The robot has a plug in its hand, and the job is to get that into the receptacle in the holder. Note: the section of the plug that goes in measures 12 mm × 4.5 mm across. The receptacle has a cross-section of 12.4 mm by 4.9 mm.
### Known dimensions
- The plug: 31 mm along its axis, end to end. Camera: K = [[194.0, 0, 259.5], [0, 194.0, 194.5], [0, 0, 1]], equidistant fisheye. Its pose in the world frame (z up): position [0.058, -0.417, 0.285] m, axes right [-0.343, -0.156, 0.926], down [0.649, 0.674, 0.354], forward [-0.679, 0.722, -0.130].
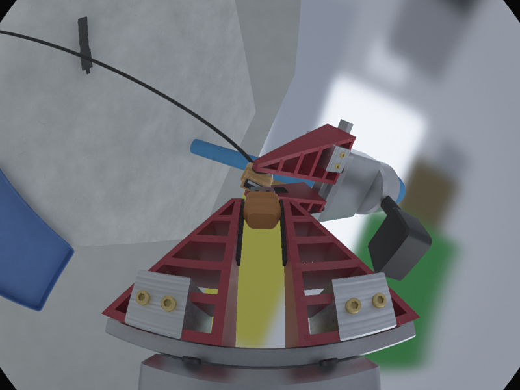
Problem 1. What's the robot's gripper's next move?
Turn the plug 25° clockwise, as seen from its rear end. Move the plug 3.8 mm to the left and 1.3 mm toward the viewer. Then push it straight in.
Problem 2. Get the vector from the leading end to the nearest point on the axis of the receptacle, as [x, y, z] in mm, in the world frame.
[0.5, -1.0, -3.9]
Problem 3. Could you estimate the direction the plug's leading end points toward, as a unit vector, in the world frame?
[-0.88, 0.40, -0.24]
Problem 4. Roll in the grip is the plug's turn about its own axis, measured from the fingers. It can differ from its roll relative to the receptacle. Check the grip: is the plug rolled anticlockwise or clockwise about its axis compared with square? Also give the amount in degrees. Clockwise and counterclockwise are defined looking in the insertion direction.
1° clockwise
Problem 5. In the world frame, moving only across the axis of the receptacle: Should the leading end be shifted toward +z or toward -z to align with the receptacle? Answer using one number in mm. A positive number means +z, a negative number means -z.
-3.9
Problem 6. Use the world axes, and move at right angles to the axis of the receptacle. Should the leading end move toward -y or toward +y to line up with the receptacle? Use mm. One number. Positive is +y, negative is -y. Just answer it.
-1.0
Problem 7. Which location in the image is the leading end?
(262, 190)
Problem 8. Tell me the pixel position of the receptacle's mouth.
(255, 187)
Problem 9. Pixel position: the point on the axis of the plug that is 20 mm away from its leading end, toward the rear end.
(262, 208)
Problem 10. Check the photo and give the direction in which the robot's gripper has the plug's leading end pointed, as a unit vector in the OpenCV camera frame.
[0.01, -0.39, 0.92]
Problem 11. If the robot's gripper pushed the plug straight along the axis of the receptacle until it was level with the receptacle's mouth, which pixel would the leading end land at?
(262, 190)
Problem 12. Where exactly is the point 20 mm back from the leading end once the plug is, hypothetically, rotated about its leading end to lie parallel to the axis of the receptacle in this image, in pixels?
(260, 207)
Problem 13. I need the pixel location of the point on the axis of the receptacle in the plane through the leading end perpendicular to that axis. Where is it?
(255, 187)
